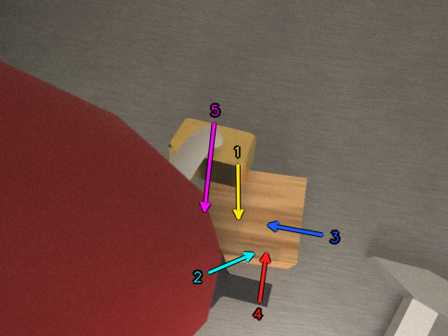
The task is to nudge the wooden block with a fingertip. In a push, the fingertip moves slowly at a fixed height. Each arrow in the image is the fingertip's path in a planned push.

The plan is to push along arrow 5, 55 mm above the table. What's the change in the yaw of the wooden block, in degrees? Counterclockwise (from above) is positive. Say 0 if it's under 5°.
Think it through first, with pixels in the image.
The push goes from [214, 123] to [204, 210].
In the image, it goes mostly down.
The center of mass is at [251, 222].
The push's line passes left of the center of mass.
Pushing down, left of the center of mass, turns it counterclockwise.
Answer: 29
